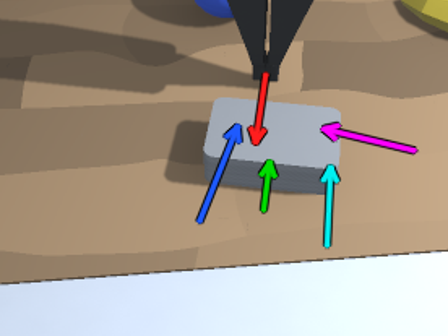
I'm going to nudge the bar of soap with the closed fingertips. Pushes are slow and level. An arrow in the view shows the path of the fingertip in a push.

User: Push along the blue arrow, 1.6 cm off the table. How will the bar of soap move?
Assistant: It slides, and turns clockwise by about 35° (seen from above).
